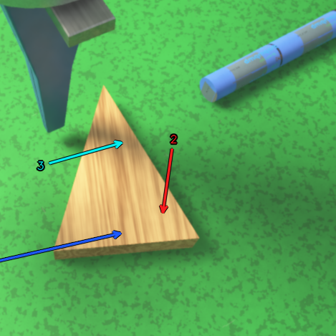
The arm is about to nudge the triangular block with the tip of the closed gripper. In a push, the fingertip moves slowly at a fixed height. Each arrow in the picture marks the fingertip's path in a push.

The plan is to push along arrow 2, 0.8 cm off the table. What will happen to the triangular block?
It slides, and turns clockwise by about 15° (seen from above).
